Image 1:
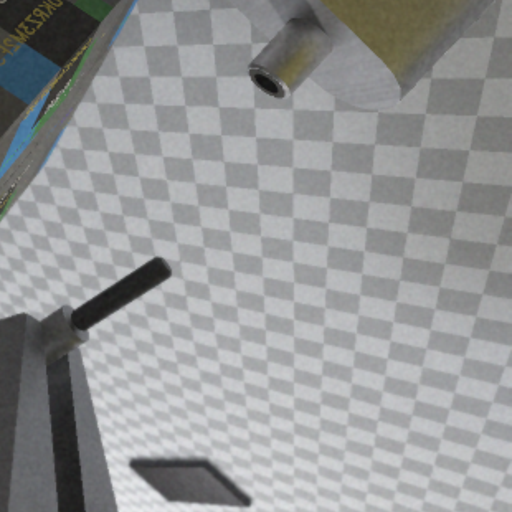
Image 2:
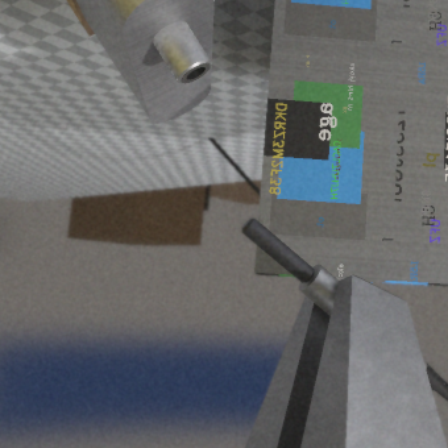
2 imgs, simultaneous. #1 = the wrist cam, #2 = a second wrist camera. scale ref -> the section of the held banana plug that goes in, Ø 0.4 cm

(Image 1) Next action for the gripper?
Swing the held banana plug's tail end 14° to the right and 15° toward the viewer, pivoting on its tip. Move the held banana plug 8 mm to the left and 7 mm away from the viewer. Then slide it straight in.
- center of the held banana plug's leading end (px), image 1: [166, 264]
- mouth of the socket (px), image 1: [266, 83]
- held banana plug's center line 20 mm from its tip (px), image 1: [66, 328]
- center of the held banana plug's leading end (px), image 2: [246, 223]
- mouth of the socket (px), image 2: [195, 73]
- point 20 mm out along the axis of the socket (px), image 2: [245, 151]
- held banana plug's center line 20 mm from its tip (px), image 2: [316, 282]
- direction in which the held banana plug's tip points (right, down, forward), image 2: [-0.71, -0.64, -0.28]
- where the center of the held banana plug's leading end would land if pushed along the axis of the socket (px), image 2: [155, 83]
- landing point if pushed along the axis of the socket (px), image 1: [319, 100]
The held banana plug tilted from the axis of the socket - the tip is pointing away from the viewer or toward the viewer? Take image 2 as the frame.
toward
